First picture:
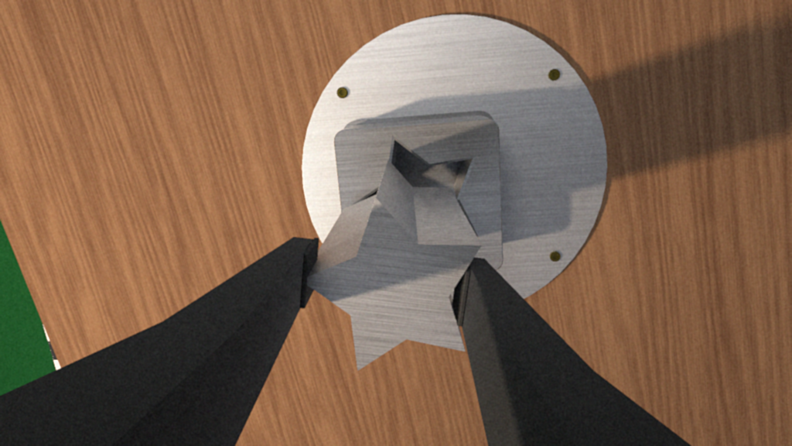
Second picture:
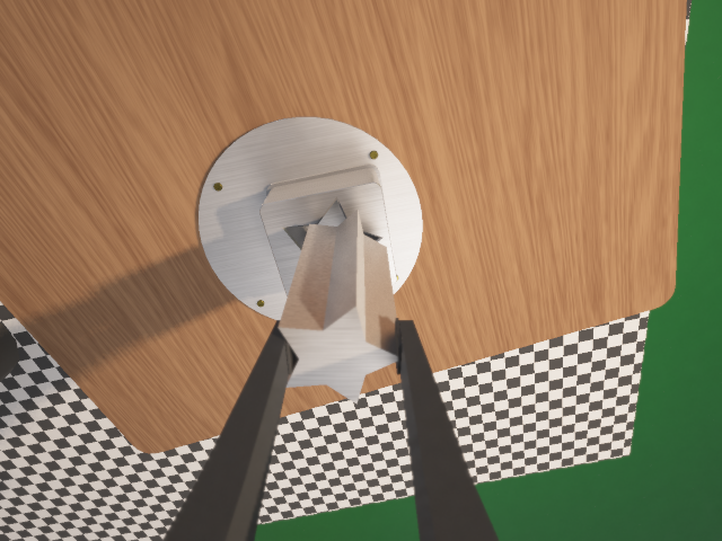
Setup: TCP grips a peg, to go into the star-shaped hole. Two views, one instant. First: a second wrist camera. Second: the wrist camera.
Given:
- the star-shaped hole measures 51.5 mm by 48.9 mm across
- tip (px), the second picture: (344, 246)
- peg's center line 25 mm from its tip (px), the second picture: (343, 269)
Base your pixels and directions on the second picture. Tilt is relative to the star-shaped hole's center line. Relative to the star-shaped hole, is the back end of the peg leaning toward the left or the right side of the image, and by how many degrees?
Toward the left side, 3 degrees
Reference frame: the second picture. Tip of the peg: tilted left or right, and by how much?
Right by 3°
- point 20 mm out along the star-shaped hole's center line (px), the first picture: (418, 213)
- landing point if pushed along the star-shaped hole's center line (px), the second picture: (344, 240)
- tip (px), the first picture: (399, 215)
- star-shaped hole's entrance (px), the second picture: (331, 247)
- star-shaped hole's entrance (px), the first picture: (419, 202)
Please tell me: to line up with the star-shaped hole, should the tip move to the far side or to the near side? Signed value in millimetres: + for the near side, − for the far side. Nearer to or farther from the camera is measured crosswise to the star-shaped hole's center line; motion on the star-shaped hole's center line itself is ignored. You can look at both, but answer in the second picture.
-4.5
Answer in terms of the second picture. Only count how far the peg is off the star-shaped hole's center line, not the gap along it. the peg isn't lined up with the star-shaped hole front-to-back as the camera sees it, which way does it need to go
back, away from the camera
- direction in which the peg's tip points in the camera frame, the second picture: [0.00, -0.48, 0.88]
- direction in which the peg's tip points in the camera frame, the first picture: [0.03, -0.22, 0.97]
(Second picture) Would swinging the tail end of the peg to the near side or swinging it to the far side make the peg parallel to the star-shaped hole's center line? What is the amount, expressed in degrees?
2° to the near side
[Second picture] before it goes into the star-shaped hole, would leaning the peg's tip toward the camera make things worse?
yes
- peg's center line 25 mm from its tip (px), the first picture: (398, 229)
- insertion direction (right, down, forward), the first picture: [0.07, -0.24, 0.97]
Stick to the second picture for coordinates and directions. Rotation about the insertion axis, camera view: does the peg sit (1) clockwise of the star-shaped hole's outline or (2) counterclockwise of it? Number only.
1
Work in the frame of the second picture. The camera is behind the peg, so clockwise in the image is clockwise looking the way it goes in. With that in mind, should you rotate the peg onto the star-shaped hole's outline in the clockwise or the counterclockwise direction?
Rotate it in the counterclockwise direction.
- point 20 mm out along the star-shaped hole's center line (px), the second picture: (331, 263)
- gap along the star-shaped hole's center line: 9.1 mm
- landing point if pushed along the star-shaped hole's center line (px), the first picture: (400, 210)
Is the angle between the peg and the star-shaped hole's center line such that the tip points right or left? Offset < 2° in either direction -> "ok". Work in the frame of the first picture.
left
